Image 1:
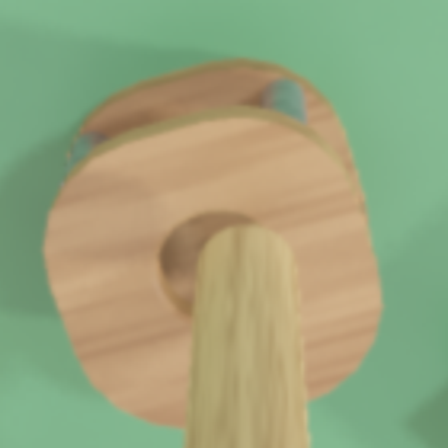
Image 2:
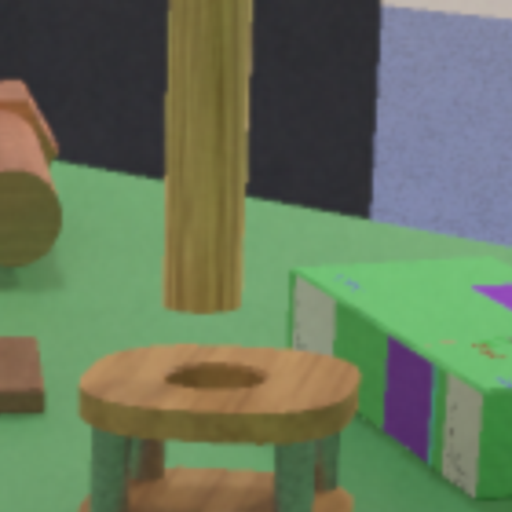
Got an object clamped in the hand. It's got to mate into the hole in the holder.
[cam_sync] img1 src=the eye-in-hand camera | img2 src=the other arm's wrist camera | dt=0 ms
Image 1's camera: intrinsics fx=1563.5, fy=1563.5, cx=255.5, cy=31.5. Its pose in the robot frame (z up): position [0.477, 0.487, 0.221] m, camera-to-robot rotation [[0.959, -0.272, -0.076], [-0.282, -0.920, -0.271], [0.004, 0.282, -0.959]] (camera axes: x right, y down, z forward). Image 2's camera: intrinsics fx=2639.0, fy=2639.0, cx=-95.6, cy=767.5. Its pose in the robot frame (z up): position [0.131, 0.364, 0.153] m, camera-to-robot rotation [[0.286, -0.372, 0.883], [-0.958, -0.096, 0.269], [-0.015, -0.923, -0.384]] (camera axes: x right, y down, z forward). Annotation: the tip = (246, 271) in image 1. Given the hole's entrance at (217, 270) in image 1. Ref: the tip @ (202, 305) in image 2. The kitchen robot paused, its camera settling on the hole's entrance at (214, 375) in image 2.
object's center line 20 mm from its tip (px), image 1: (246, 369)
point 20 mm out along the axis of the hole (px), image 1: (212, 363)
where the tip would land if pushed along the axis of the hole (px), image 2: (200, 367)
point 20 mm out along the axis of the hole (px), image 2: (219, 216)
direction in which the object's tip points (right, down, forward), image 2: [0.02, 0.92, 0.38]
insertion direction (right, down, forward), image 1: [0.00, -0.28, 0.96]
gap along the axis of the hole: 8.0 mm
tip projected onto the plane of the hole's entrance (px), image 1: (247, 238)
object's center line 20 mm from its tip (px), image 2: (206, 144)
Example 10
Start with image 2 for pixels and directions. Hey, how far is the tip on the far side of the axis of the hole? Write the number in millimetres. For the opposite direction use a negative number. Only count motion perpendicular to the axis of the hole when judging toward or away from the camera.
4.4
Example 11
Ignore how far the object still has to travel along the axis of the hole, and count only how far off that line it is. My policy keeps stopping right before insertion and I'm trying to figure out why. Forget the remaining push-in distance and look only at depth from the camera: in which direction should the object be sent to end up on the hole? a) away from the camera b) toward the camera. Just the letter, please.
b
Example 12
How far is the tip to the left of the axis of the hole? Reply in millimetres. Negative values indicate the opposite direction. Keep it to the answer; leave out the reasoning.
1.9
